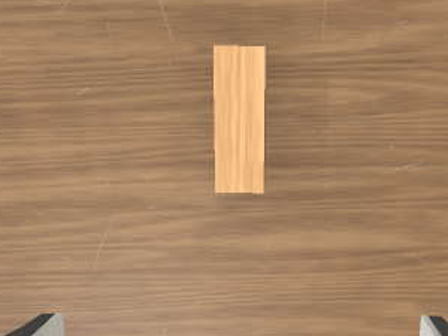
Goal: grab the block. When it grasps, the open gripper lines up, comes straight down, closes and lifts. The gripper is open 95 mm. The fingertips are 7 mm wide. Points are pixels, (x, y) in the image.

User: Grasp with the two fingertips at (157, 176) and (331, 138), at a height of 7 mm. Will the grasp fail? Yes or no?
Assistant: No
